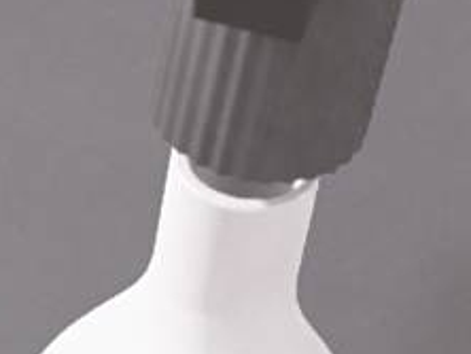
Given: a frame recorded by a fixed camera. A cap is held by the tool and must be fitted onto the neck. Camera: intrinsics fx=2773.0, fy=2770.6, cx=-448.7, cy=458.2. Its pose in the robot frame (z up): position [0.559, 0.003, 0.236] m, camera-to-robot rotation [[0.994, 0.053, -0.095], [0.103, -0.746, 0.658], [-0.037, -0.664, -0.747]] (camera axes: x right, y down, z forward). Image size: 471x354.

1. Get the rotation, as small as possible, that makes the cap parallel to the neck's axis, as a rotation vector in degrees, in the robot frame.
[2, -2, 0]
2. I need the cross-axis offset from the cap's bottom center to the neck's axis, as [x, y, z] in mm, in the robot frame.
[-0.1, -0.3, 0.0]
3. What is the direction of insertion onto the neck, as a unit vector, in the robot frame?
[0.00, 0.00, -1.00]
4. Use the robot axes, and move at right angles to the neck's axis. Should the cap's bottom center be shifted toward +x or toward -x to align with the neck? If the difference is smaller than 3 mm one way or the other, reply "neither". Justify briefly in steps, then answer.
Move to the right ≈ -0.1 mm, along [0.98, -0.19, 0.00]
Move away from the viewer ≈ -0.4 mm, along [0.19, 0.98, 0.00]
x: -0.1 × 0.98 + -0.4 × 0.19 = -0.2 mm
Answer: neither
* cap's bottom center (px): (256, 113)
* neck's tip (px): (246, 159)
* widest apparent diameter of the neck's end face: 149 px
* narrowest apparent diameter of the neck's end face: 97 px
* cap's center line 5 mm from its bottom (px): (268, 65)
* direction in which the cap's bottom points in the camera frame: [0.00, 0.69, 0.73]
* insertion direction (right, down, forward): [0.04, 0.66, 0.75]
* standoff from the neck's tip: 4.7 mm
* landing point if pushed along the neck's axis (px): (248, 157)
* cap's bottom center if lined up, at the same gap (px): (255, 116)
